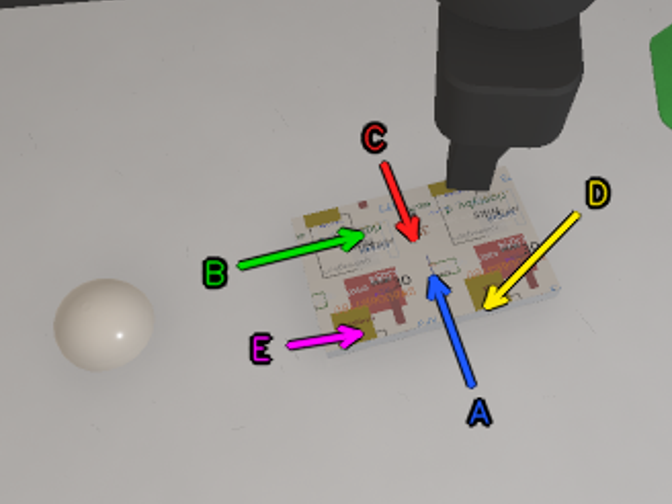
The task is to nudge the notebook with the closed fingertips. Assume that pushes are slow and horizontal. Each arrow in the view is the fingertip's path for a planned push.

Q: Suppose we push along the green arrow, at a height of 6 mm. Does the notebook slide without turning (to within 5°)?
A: No
